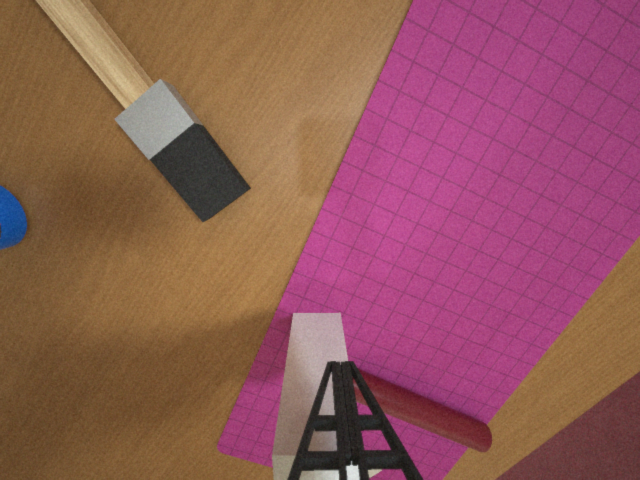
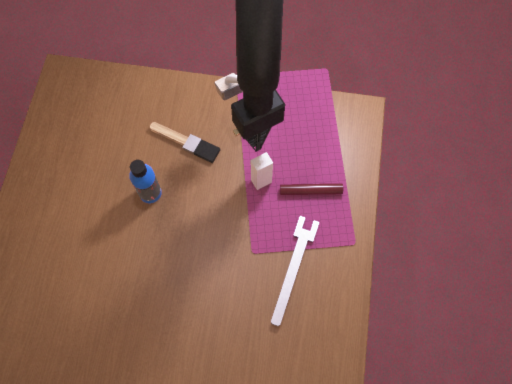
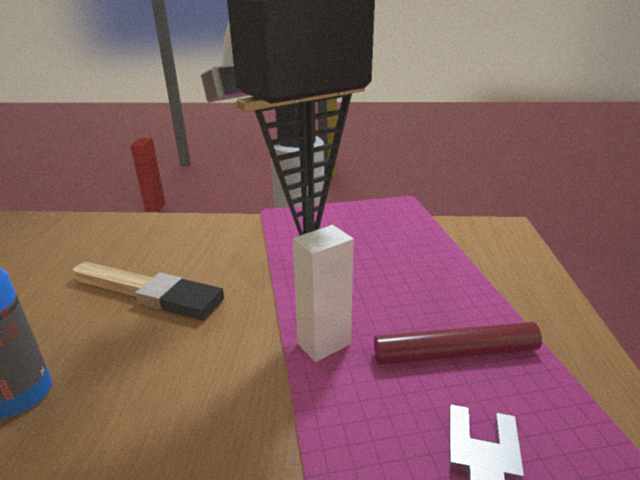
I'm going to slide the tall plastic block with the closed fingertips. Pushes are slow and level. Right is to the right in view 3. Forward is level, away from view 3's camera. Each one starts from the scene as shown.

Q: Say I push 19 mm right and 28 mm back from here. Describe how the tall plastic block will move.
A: It starts to tip over.

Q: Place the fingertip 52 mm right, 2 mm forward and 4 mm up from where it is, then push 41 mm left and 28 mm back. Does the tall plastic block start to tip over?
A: Yes.

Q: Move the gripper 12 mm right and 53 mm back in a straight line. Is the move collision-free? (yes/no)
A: no

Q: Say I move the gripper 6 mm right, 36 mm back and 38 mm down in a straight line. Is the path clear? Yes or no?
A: No

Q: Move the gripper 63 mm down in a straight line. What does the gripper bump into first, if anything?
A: Nothing
